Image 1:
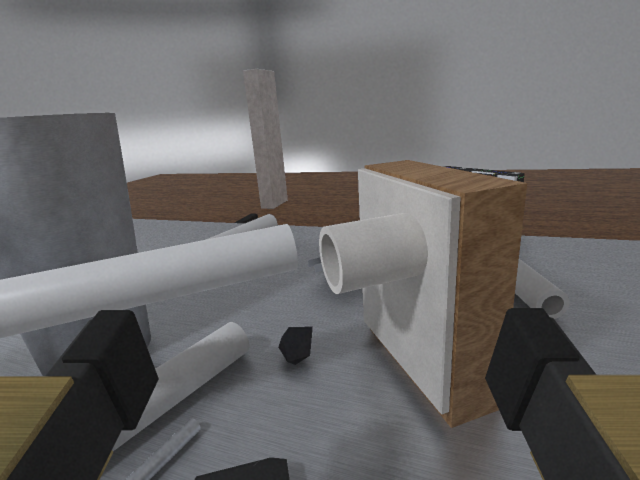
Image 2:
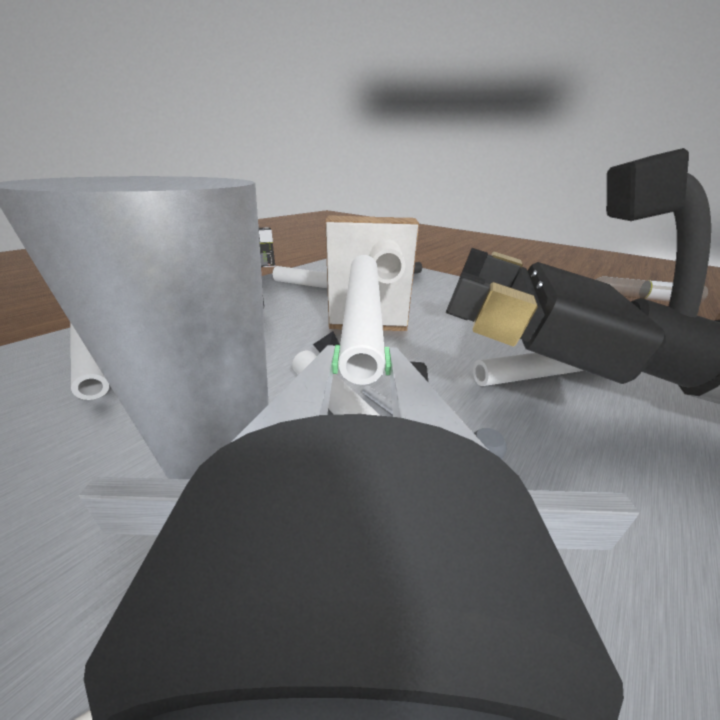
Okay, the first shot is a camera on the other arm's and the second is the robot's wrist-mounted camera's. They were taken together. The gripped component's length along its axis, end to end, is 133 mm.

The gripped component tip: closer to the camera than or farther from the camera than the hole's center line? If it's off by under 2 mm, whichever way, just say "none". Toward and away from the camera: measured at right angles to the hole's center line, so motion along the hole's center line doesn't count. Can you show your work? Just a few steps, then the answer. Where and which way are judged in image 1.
Image 1: tip at (291, 246), hole at (330, 260)
Image 2: tip at (363, 268), hole at (388, 266)
Let g be the gap along the axis, d the offset away from image 1's camera, and s the offset downward in image 1
s ≈ -8.6 mm
In image 1 it looks 15.6 mm out along the axis: 0.96 g + 0.29 d + 0.01 s = 15.6
In image 2 it looks -18.4 mm across the axis (right is positive): -0.99 d + 0.14 s = -18.4
Solving: g = 11.1 mm, d = 17.4 mm
Final answer: farther
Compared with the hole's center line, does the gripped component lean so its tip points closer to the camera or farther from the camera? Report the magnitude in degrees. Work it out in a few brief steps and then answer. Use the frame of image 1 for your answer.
If it were straight, the gripped component would be seen about 79° from end-on
It's seen about 80° from end-on
Its rear end leans 80 - 79 = 1° farther from the camera, so its tip points closer to the camera
Final answer: 1° closer
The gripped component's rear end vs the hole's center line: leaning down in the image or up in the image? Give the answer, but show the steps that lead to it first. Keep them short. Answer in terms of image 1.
Tip at (291, 246)
50 mm back along its center line: (171, 272)
If it were straight, that would be at (170, 269)
The difference has a component of 3.4 px down in the image
At about 2.48 px/mm, that's 3.4 / 2.48 = 1.4 mm
Its rear end leans asin(1.4 / 50) = 2° that way, so its tip points up in the image
Final answer: down
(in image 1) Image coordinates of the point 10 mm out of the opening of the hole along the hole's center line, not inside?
(306, 265)
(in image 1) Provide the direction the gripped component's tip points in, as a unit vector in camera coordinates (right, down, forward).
[0.94, -0.19, 0.27]
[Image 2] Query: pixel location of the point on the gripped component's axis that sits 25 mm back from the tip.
(363, 279)
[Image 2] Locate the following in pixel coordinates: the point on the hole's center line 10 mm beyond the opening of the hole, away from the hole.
(388, 270)
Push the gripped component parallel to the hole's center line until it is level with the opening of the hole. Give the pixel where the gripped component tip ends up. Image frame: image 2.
(364, 264)
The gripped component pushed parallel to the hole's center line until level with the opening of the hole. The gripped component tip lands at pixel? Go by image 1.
(315, 242)
